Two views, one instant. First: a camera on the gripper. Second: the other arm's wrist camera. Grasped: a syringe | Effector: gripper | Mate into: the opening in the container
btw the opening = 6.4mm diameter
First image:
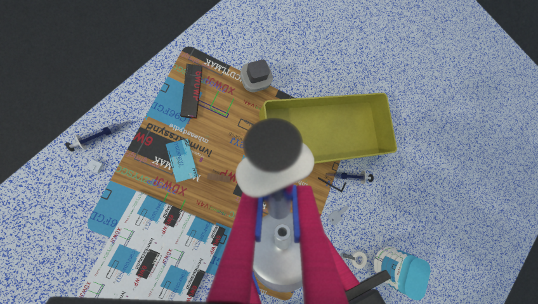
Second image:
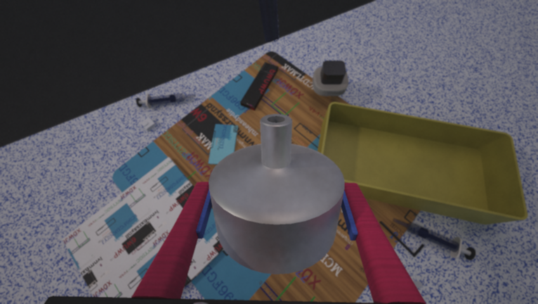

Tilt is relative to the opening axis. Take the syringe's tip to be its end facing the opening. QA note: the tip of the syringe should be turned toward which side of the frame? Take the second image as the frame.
Left
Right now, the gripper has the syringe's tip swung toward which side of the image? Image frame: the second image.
Right
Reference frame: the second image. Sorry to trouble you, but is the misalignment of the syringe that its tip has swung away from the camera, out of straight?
Yes
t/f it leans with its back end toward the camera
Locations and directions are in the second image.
true
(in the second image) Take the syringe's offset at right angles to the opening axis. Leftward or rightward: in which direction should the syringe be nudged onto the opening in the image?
Rightward
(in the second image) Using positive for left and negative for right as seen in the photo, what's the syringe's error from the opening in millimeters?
+1 mm
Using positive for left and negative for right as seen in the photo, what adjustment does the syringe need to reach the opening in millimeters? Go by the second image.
-1 mm
